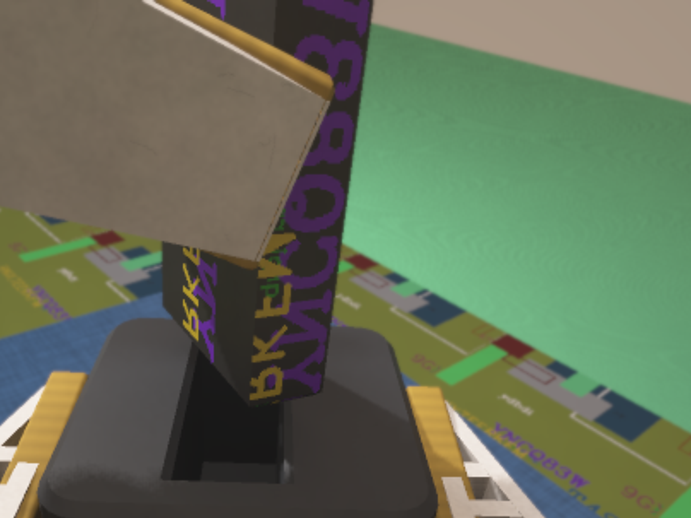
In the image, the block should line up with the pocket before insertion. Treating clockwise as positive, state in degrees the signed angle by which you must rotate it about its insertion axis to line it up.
+27°
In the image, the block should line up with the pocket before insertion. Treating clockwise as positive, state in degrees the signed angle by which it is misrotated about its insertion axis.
-27°
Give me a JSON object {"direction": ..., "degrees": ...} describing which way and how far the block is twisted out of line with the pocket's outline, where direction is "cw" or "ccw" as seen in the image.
{"direction": "ccw", "degrees": 27}
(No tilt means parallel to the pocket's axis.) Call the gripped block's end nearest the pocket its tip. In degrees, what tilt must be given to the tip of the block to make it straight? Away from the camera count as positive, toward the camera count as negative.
+2°
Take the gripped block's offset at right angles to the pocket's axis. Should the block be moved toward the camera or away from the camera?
toward the camera
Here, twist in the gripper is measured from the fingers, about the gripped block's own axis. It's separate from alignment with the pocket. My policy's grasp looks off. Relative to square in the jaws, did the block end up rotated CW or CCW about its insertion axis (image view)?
CCW
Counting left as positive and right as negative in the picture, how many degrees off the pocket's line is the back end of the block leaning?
-2°
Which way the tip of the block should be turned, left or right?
It should be turned to the right.
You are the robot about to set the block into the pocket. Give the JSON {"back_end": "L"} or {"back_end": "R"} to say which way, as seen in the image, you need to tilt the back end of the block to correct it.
{"back_end": "L"}
